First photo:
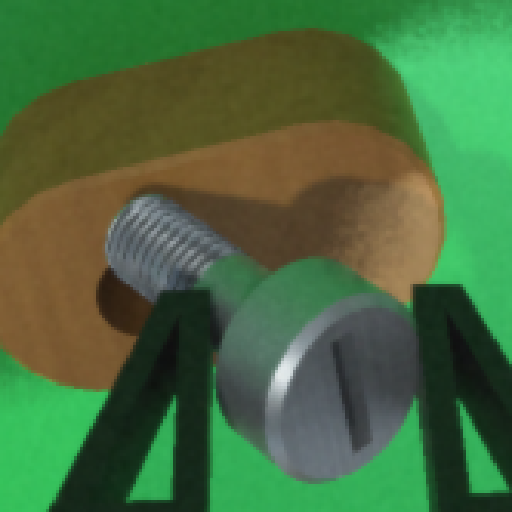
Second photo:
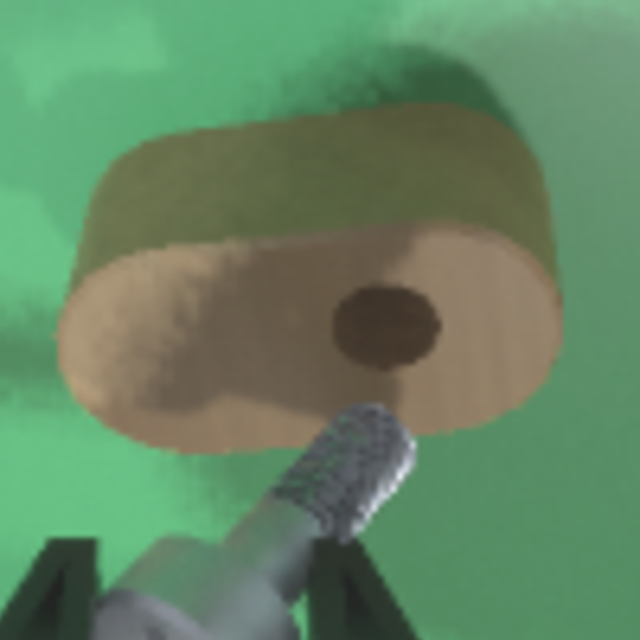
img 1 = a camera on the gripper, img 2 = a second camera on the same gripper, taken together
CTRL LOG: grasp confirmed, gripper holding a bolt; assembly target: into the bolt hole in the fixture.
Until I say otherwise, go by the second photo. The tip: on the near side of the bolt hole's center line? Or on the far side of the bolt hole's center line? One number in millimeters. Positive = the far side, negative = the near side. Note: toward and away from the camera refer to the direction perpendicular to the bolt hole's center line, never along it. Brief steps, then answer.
The second photo: tip at (379, 437), bolt hole at (385, 327)
The first photo: tip at (141, 235), bolt hole at (145, 294)
Let g be the gap along the axis, d the offset away from the second photo's camera, and s the offset to the right in the second photo
s ≈ -0.4 mm
In the second photo it looks 9.2 mm out along the axis: 0.63 g + 0.78 d = 9.2
In the first photo it looks -5.0 mm out along the axis: 0.58 g - 0.82 d + 0.04 s = -5.0
Solving: g = 3.8 mm, d = 8.7 mm
Answer: 8.7
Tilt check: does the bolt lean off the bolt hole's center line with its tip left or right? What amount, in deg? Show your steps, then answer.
Tip at (379, 437)
20 mm back along its center line: (242, 589)
If it were straight, that would be at (374, 613)
The difference has a component of 134.6 px left
At about 13.1 px/mm, that's 134.6 / 13.1 = 10.3 mm
Its back end leans asin(10.3 / 20) = 31° that way, so its tip points right
Answer: right, 31°
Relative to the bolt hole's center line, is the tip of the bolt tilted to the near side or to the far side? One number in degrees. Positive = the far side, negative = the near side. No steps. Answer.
-2
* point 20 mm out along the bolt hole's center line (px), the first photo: (153, 441)
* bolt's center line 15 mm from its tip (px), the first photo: (239, 308)
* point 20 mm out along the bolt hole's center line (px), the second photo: (382, 496)
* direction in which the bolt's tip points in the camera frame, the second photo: [0.62, -0.46, 0.64]
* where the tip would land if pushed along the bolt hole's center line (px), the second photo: (380, 407)
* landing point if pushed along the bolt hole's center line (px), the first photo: (140, 211)
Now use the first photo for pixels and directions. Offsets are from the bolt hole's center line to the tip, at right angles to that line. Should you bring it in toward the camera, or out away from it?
Out away from it
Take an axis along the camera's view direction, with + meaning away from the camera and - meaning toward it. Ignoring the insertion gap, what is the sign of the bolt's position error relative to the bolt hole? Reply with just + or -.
-
